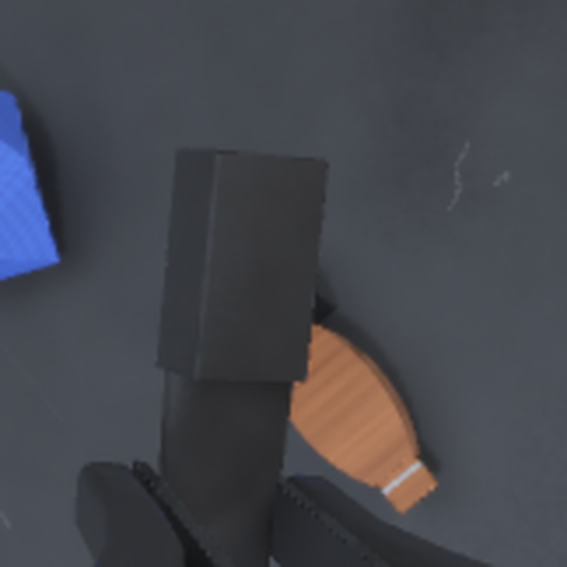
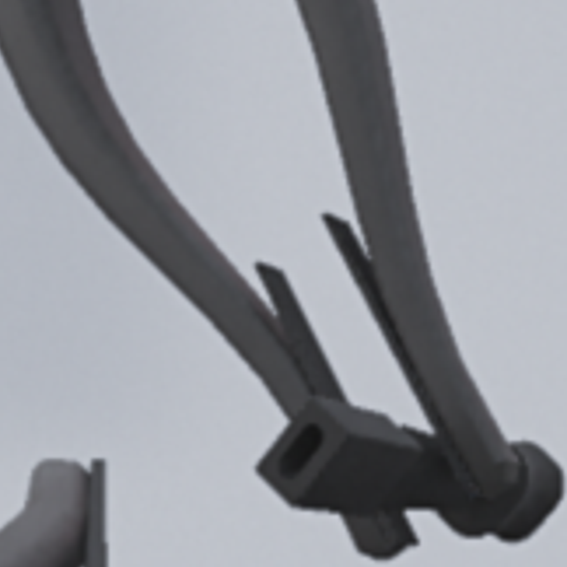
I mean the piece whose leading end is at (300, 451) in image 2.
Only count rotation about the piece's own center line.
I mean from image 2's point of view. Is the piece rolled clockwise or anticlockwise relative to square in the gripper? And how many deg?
Anticlockwise, 18°
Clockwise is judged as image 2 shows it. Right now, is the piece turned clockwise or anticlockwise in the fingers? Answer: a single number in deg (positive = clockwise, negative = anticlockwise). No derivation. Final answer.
-18
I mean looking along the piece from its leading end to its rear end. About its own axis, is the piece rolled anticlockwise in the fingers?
Yes
